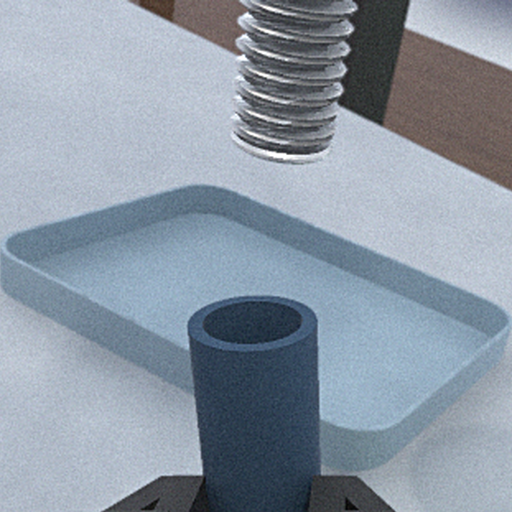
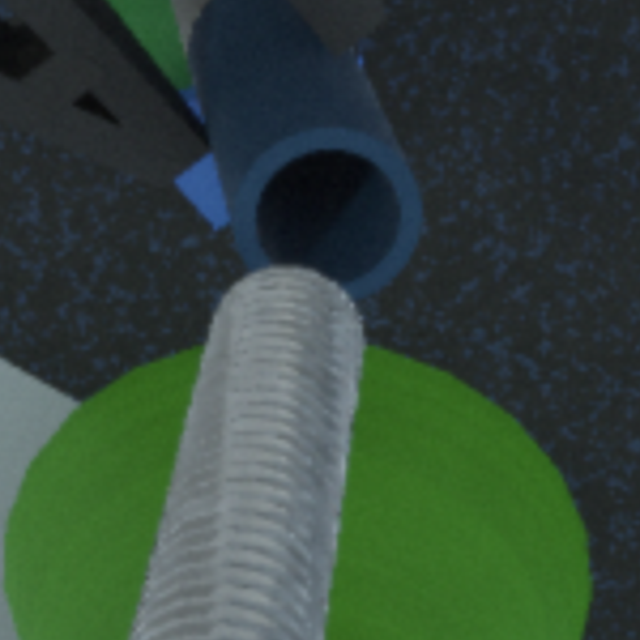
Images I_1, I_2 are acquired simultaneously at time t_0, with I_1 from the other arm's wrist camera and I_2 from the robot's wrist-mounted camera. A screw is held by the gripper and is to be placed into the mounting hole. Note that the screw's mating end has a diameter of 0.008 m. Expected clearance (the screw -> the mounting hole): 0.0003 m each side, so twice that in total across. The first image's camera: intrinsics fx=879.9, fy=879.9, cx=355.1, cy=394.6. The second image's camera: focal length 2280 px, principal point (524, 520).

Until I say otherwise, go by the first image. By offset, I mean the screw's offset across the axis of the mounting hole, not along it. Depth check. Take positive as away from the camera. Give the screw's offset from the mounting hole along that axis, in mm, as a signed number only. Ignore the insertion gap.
-3.0
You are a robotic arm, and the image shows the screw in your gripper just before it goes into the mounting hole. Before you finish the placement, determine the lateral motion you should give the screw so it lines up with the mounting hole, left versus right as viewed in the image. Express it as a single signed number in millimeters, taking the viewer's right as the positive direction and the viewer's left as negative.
-3.0 mm
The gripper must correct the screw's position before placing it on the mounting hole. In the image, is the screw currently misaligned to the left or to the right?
To the right
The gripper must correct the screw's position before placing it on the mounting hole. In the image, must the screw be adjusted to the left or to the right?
To the left
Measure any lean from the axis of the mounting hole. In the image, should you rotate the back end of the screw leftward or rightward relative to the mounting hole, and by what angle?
Leftward, 9°
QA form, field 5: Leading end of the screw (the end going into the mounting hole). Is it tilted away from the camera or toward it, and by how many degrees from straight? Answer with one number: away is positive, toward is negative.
7°
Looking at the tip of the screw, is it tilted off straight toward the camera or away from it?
Away
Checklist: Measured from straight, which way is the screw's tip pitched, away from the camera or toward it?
The tip is pitched 7° away from the camera.
